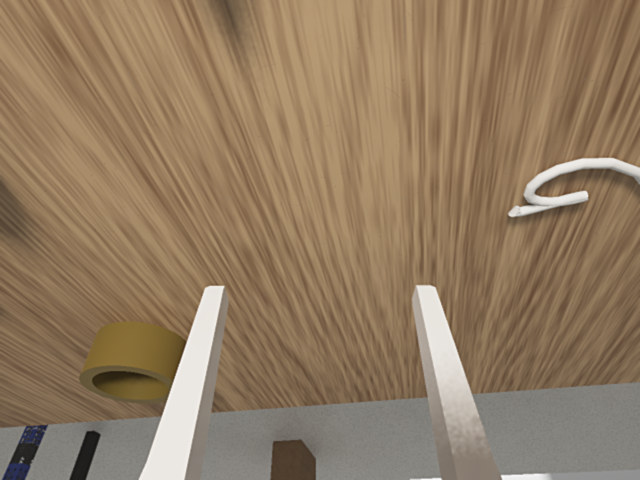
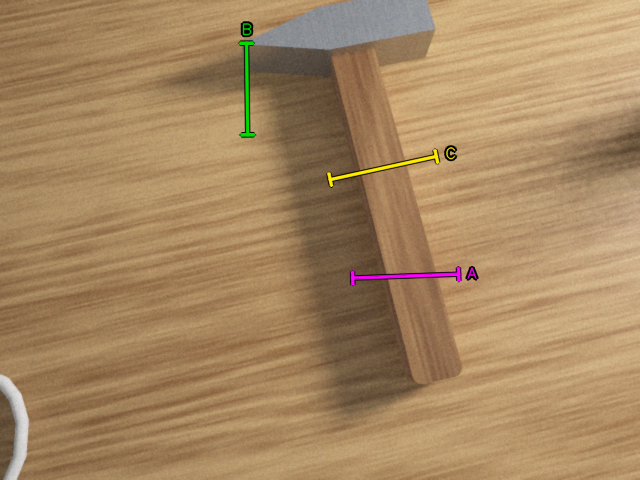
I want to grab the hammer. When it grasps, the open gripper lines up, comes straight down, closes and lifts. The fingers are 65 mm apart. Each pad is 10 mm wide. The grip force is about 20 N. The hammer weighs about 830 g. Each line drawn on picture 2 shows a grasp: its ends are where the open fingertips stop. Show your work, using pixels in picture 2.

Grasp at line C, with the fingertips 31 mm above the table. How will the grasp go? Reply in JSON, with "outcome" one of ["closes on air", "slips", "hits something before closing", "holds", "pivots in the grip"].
Open fingertips: (330, 179) and (436, 156)
Way in: clear.
Between the pads: nothing. They close 8 mm short of it.
Answer: {"outcome": "closes on air"}
